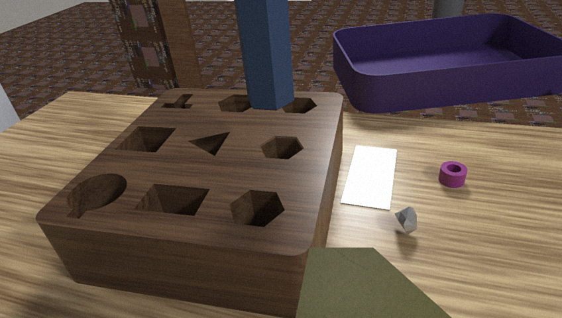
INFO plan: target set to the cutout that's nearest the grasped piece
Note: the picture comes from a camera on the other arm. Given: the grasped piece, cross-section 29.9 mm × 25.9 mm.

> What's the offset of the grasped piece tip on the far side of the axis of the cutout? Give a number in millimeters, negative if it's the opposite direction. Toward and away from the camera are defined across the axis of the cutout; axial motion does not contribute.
-14.5

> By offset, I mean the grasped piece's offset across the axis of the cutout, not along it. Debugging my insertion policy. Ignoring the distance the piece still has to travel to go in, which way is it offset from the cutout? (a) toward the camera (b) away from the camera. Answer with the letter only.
a

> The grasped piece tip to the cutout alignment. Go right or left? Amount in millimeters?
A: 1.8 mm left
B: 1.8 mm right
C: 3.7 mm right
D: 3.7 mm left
C

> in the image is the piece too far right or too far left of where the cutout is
too far left

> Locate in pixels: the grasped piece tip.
[270, 100]

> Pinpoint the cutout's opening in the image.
[281, 146]

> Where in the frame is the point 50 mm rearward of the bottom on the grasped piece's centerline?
[262, 17]

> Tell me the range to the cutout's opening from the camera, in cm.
27.3 cm

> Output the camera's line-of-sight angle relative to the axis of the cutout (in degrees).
56.5°

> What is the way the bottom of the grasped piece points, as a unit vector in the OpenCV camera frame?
[0.08, 0.81, 0.58]

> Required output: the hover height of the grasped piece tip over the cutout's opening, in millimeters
44.2 mm

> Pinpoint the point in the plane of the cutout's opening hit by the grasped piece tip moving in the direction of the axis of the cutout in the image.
[277, 159]
